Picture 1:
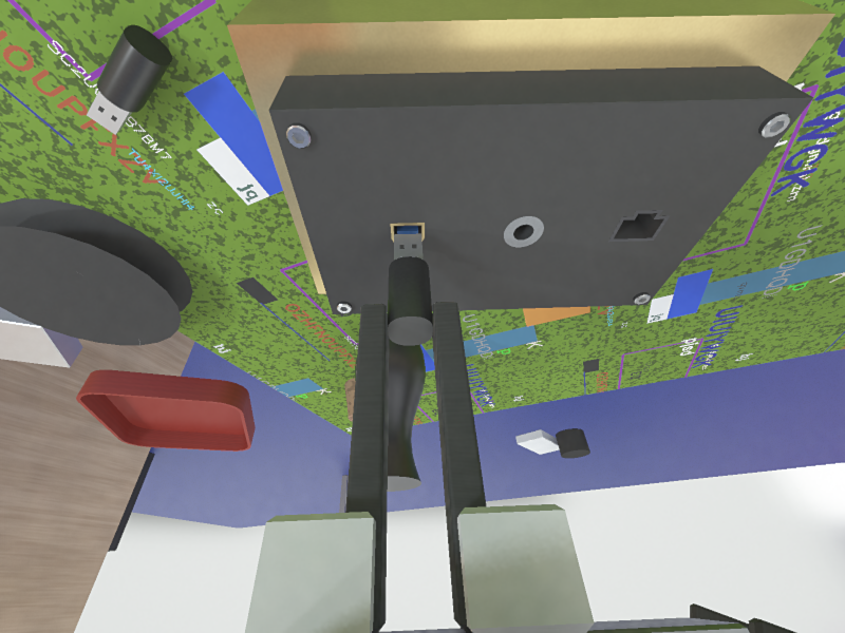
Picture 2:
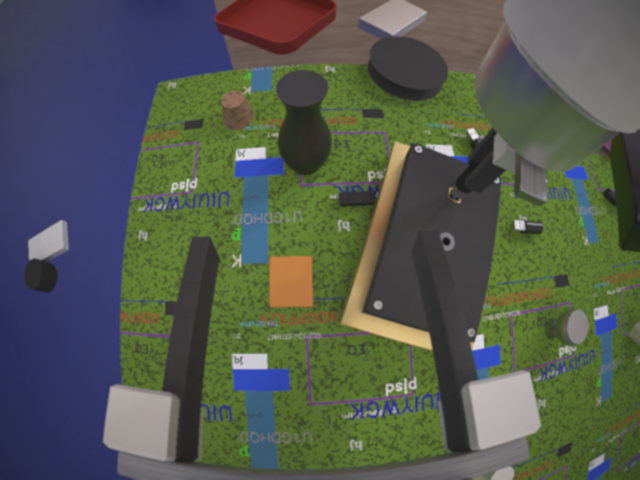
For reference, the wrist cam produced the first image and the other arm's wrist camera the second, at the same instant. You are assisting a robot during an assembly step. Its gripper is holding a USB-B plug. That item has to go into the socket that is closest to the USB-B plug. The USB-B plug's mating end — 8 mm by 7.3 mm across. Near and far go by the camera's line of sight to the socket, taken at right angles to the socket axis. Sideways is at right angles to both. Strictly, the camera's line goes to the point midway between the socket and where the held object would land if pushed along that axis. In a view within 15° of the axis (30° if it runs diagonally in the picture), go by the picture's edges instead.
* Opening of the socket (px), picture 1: (407, 235)
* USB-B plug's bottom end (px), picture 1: (408, 243)
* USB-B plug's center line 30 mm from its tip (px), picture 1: (410, 323)
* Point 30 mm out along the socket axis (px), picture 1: (410, 312)
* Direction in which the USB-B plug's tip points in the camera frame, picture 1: [-0.03, -0.79, 0.62]
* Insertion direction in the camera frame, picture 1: [-0.03, -0.79, 0.62]
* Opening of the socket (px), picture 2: (455, 194)
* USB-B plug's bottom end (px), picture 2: (456, 192)
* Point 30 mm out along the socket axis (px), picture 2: (473, 175)
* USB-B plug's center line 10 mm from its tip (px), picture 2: (462, 186)
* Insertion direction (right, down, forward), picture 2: [-0.01, 0.27, 0.96]
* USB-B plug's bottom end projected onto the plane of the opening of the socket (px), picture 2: (454, 194)
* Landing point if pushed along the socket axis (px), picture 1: (407, 235)
